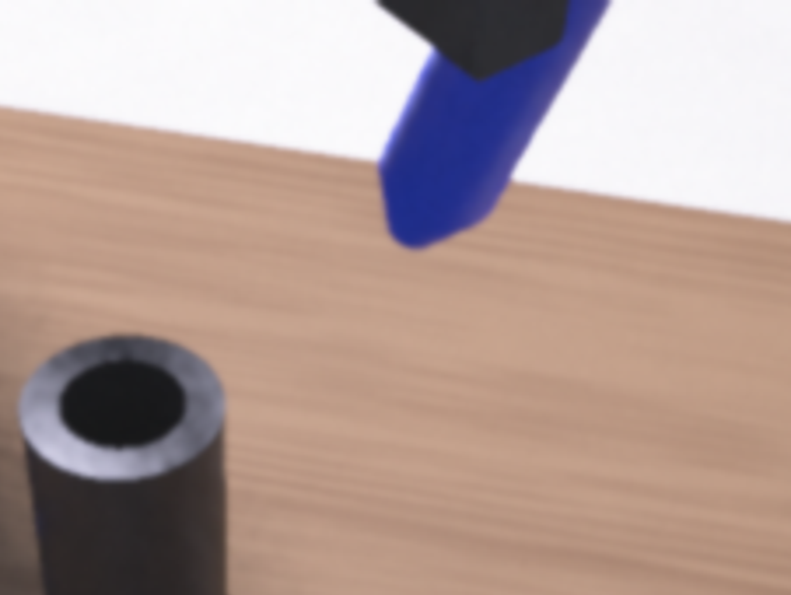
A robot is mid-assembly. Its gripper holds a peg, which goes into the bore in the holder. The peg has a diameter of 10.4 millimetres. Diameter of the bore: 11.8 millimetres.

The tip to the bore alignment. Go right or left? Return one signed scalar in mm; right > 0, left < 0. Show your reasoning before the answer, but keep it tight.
Tip at (411, 229), bore at (122, 404)
Gap along the axis ≈ 16.2 mm
Pushed straight in, it lands at (398, 375)
Its miss has a component of 276.3 px right
Scale that way ≈ 11.05 px/mm
Offset = 276.3 / 11.05 = 25.0 mm
So: -25.0
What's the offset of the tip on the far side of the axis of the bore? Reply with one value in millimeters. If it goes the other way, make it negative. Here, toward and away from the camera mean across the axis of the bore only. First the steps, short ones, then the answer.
Tip at (411, 229), bore at (122, 404)
Gap along the axis ≈ 16.2 mm
Pushed straight in, it lands at (398, 375)
Its miss has a component of 27.5 px away from the camera
Scale that way ≈ 7.67 px/mm
Offset = 27.5 / 7.67 = 3.6 mm
So: 3.6
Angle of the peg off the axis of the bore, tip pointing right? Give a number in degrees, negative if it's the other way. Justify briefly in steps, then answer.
Tip at (411, 229)
10 mm back along its center line: (455, 145)
If it were straight, that would be at (419, 125)
The difference has a component of 35.3 px right
At about 12.63 px/mm, that's 35.3 / 12.63 = 2.8 mm
Its upper end leans asin(2.8 / 10) = 16° that way, so its tip points left
So: -16
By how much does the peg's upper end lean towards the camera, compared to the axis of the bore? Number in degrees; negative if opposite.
11
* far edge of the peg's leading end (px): (411, 208)
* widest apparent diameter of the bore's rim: 131 px
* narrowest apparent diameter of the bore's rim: 91 px
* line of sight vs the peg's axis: 45°
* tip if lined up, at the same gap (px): (111, 258)
